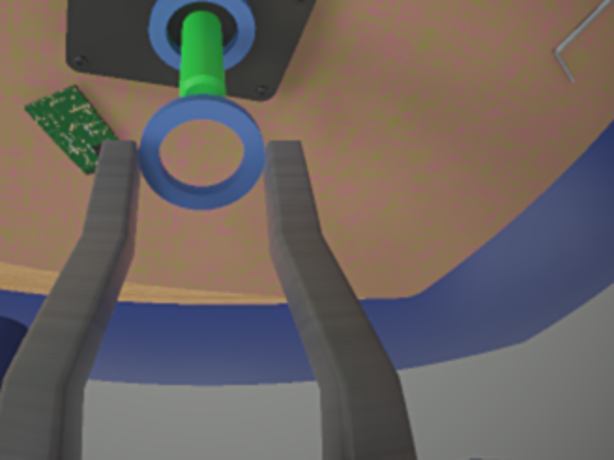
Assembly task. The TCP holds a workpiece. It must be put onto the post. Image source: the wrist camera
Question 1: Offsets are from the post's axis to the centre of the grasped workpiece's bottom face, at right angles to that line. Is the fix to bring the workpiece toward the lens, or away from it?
Toward the lens, 13 mm.

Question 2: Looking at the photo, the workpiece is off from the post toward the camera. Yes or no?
No

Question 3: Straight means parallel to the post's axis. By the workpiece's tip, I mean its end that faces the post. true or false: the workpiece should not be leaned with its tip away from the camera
true

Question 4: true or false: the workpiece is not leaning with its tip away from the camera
false
